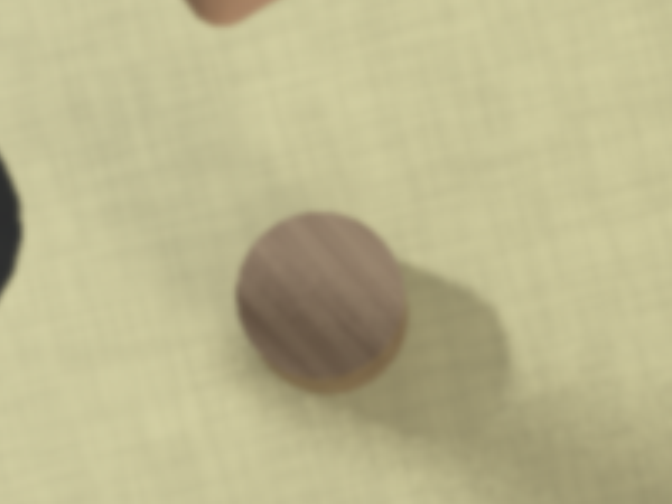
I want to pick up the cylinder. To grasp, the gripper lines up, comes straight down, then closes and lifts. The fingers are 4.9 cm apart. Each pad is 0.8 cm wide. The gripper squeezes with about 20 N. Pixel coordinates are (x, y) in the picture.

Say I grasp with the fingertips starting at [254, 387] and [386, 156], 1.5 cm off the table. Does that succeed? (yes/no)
yes
